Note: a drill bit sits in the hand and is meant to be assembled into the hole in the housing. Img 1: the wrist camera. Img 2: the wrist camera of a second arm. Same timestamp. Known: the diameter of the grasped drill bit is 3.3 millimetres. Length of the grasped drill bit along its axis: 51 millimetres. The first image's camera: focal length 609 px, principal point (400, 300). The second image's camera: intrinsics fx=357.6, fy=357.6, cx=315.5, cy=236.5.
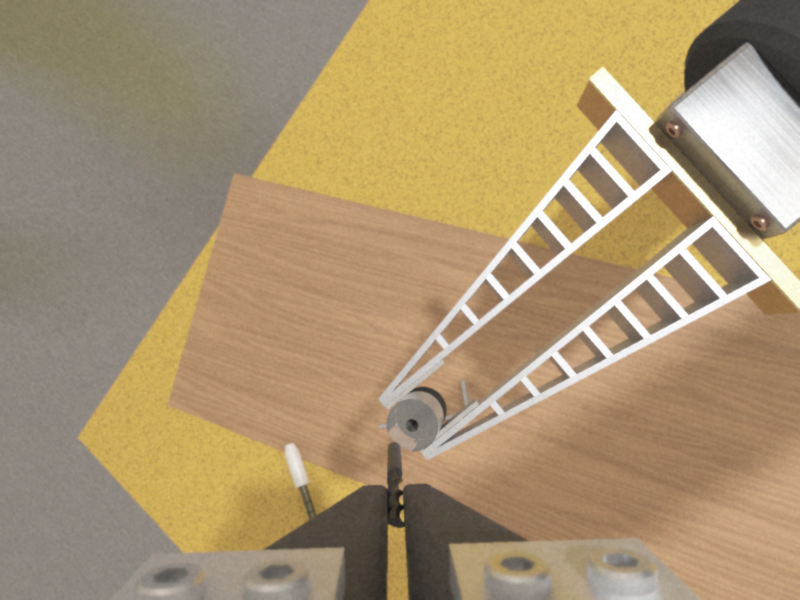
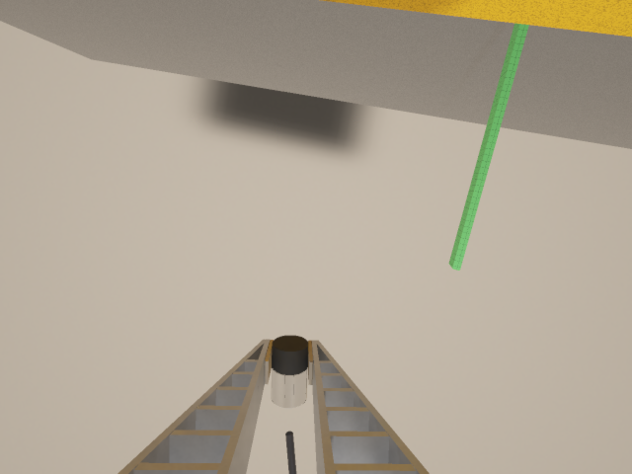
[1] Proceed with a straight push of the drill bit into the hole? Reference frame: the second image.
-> Not yet. Swing the drill bit's back end 6 degrees left and 9 degrees to the far side, pivoting on its leading end. Move the drill bit 0.26 cm to the near side. Then slide it straight in.
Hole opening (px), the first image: (411, 425)
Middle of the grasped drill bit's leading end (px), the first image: (394, 448)
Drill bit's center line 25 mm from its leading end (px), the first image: (394, 477)
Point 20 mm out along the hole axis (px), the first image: (399, 442)
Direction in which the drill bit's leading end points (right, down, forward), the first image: [-0.02, 0.00, 1.00]
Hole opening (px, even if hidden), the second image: (289, 397)
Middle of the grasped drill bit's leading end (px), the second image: (289, 432)
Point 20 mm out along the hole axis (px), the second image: (287, 442)
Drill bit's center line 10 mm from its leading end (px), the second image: (291, 456)
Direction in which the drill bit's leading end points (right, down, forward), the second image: [-0.09, -1.00, 0.00]
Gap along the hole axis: 1.77 cm
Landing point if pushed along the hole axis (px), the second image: (290, 394)
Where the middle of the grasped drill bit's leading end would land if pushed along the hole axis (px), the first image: (405, 432)
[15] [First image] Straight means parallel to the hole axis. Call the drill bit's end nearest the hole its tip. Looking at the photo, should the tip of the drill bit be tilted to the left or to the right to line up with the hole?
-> To the right.
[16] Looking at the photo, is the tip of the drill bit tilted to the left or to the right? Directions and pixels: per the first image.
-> To the left.
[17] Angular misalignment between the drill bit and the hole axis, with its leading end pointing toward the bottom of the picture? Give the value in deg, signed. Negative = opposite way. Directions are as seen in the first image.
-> +1
